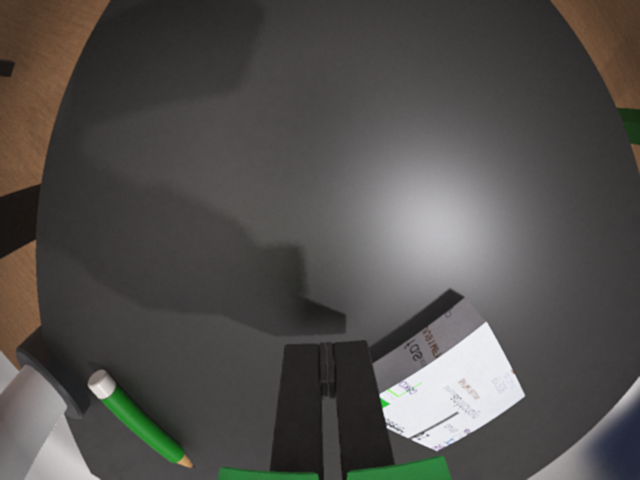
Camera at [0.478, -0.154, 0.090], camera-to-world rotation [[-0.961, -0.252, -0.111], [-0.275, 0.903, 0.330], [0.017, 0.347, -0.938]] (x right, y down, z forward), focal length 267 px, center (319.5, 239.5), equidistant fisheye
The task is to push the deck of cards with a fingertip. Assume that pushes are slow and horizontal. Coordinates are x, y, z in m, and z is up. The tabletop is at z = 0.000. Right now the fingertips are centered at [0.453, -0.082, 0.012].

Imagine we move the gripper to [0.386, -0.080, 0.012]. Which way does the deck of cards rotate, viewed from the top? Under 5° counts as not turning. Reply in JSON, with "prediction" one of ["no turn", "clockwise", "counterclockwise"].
{"prediction": "clockwise"}
